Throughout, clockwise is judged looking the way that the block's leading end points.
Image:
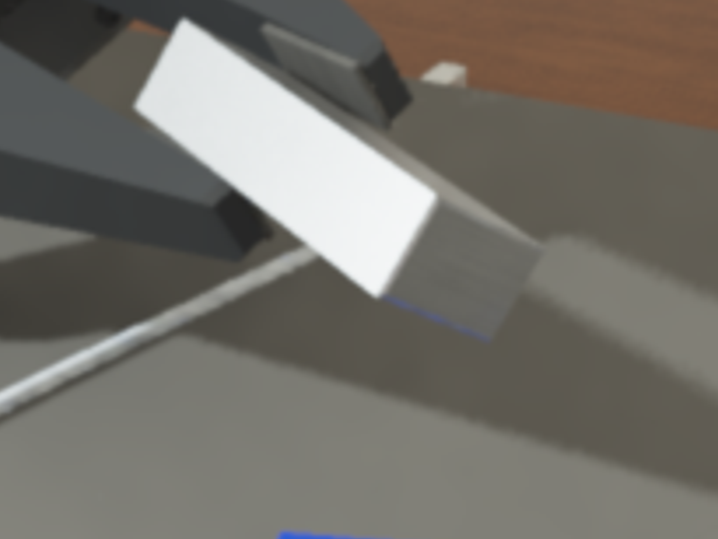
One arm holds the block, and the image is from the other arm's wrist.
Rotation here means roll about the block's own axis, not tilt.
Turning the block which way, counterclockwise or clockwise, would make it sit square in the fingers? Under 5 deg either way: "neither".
counterclockwise
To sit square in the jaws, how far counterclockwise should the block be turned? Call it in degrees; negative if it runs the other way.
27
